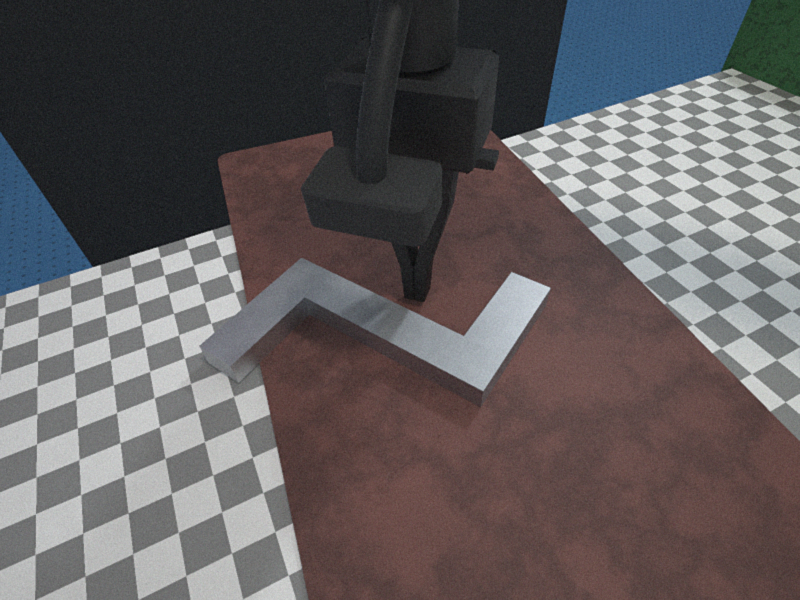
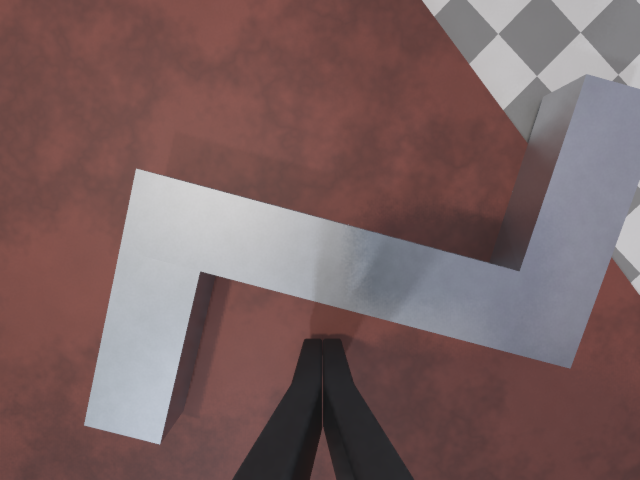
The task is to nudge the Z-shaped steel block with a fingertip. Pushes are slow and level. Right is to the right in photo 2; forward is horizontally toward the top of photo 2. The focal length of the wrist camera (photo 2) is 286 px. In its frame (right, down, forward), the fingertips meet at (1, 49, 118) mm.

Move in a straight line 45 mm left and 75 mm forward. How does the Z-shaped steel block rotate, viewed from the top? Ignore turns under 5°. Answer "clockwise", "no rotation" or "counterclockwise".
clockwise

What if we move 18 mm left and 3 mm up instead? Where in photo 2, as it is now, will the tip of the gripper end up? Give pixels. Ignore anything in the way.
(277, 361)
